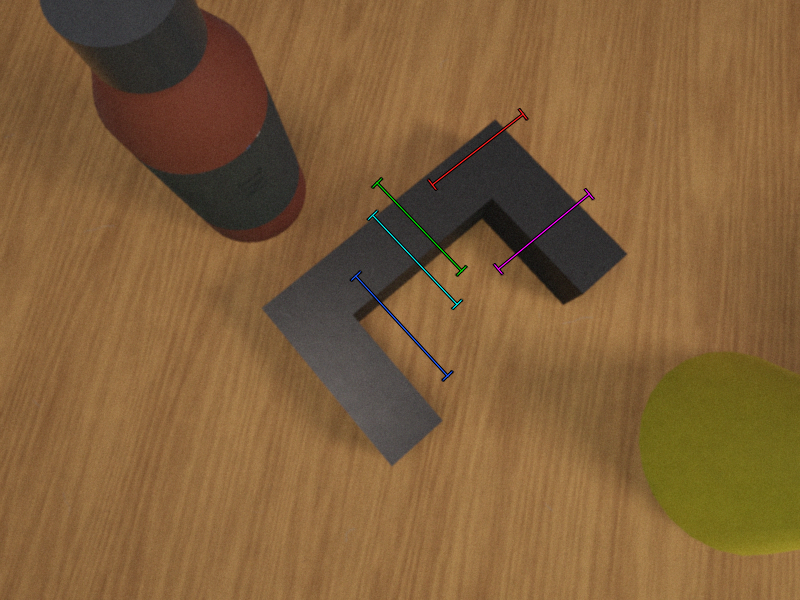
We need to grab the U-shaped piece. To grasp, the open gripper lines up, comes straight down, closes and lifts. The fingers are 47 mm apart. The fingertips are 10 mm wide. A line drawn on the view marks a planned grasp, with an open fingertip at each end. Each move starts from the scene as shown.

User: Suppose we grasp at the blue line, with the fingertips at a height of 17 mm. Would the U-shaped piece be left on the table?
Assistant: Yes.

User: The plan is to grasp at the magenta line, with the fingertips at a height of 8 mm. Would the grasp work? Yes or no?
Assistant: Yes

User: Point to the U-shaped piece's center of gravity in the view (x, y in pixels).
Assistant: (430, 272)

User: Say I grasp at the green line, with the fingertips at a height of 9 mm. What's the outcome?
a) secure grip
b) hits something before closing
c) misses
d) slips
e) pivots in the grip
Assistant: a

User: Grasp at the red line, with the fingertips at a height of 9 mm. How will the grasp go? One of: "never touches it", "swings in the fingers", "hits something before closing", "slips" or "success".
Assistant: hits something before closing
